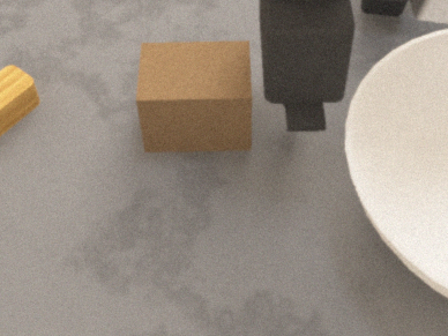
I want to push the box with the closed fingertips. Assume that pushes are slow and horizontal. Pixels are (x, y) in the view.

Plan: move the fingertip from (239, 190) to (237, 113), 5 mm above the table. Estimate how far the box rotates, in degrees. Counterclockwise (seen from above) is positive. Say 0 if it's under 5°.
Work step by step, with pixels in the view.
In the view, it goes mostly up.
The center of mass is at (196, 97). Projected to the push's height, it's at (198, 117).
The push's line passes right of the center of mass.
Pushing up, right of the center of mass, turns it counterclockwise.
Answer: 59
